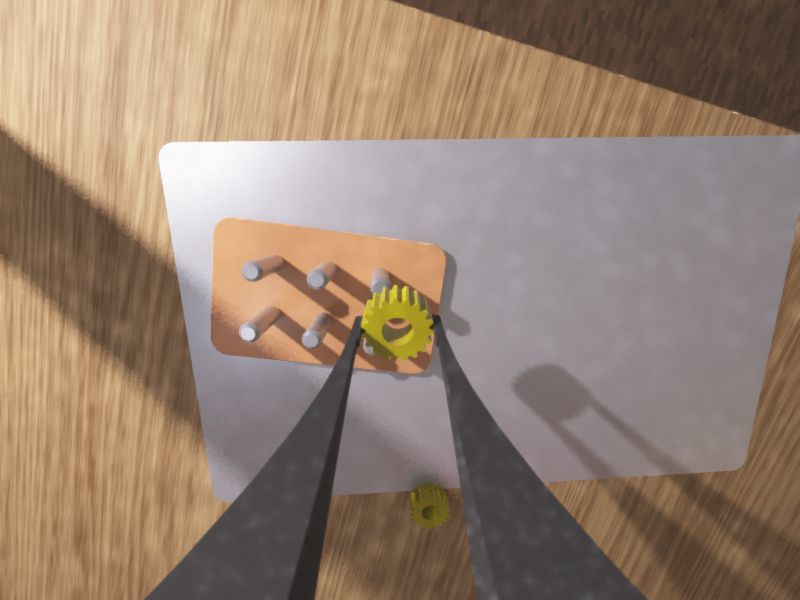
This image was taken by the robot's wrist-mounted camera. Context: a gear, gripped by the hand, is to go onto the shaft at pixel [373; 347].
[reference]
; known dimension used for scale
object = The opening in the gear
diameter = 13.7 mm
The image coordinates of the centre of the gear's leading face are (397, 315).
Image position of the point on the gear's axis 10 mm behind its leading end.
(397, 326)
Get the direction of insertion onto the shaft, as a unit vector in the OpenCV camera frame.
[-0.06, -0.21, 0.98]
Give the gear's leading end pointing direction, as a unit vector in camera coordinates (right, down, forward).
[0.00, -0.44, 0.90]
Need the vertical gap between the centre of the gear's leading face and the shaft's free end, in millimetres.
34
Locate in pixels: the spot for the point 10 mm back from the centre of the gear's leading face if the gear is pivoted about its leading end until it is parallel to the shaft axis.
(398, 321)
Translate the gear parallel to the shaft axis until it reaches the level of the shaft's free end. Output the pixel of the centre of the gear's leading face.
(394, 300)
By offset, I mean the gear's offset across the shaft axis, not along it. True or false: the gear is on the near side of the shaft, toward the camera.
True
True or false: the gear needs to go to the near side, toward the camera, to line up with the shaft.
False
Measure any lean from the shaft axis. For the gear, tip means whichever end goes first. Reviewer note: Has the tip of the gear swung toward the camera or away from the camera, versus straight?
The tip has swung 13° toward the camera.
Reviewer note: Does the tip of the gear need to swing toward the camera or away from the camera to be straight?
The tip needs to swing 13° away from the camera.
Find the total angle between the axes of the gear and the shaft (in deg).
14
